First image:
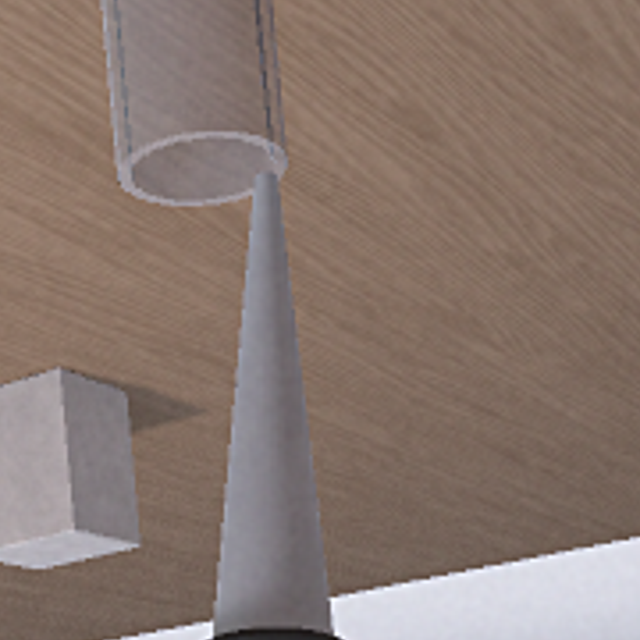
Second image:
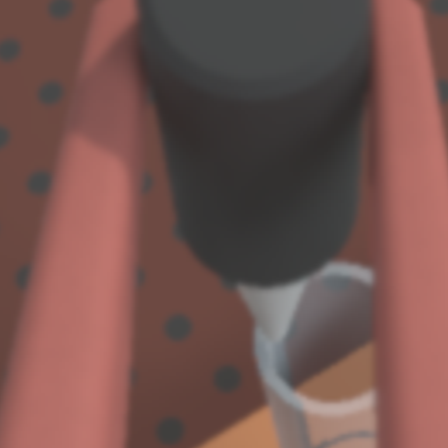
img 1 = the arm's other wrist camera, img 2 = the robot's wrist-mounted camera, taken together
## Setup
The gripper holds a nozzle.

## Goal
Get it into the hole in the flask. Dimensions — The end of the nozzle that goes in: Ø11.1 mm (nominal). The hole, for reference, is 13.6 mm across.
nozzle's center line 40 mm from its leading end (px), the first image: (272, 581)
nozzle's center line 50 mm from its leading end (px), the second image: (265, 187)
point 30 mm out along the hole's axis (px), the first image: (232, 484)

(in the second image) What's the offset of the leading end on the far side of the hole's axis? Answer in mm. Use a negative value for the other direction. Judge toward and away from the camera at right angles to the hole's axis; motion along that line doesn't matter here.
2

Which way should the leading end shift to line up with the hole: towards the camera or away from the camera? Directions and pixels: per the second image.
towards
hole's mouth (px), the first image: (202, 170)
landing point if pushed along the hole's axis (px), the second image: (275, 335)

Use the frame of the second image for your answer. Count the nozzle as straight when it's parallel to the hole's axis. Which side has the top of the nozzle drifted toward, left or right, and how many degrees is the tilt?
Right, 3°

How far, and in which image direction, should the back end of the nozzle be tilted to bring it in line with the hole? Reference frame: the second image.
3° to the left
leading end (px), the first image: (266, 178)
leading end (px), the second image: (274, 331)
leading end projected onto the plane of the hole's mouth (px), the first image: (265, 166)
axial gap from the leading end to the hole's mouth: 1 mm
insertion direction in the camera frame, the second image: [0.08, 0.61, 0.79]
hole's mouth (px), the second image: (333, 337)

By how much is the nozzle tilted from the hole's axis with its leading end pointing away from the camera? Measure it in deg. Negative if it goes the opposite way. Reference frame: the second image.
10

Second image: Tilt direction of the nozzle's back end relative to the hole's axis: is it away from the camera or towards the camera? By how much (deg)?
towards, 10 degrees
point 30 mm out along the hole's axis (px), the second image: (310, 208)
